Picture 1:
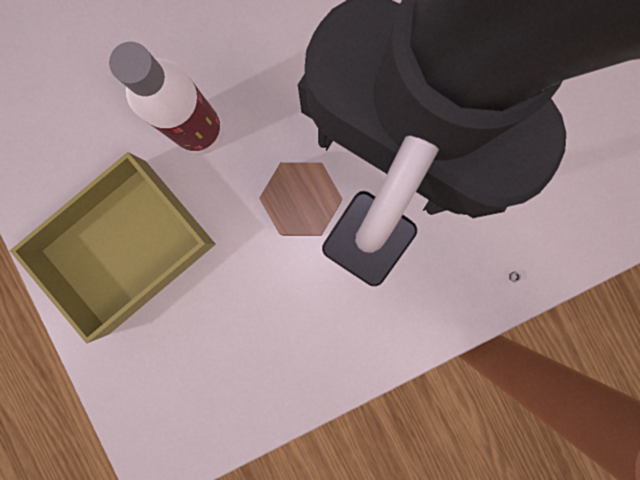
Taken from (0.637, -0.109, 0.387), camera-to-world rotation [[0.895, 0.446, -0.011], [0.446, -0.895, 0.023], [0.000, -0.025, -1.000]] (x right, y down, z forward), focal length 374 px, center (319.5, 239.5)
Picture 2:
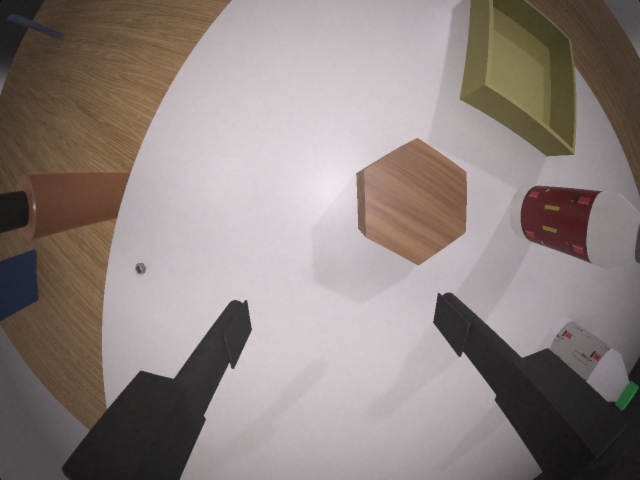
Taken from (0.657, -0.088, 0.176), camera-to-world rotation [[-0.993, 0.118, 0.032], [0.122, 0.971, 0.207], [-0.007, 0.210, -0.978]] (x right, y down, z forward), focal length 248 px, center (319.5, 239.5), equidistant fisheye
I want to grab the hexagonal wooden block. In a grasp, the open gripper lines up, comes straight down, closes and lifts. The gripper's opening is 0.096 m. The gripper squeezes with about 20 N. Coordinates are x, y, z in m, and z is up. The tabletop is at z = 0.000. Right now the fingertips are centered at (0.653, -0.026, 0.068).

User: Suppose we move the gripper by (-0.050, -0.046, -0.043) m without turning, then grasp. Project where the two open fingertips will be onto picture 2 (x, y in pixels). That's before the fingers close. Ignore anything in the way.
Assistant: (335, 205) and (471, 205)

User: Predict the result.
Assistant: It's held firmly, and lifts cleanly.

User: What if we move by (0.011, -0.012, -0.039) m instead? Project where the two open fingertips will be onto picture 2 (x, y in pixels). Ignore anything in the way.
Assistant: (245, 270) and (394, 266)

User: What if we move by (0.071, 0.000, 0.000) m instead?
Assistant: (146, 316) and (300, 327)

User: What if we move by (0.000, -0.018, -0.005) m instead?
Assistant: (244, 279) and (432, 273)

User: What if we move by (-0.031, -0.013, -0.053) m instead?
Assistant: (311, 256) and (443, 252)
